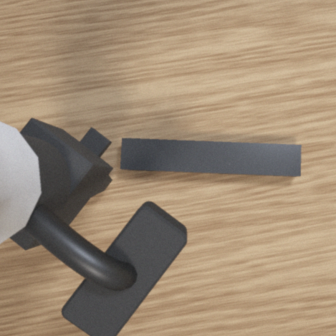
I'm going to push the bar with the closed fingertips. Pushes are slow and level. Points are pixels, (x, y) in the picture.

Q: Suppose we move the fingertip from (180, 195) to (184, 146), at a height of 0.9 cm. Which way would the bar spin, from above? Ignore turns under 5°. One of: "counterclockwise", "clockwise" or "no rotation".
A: clockwise
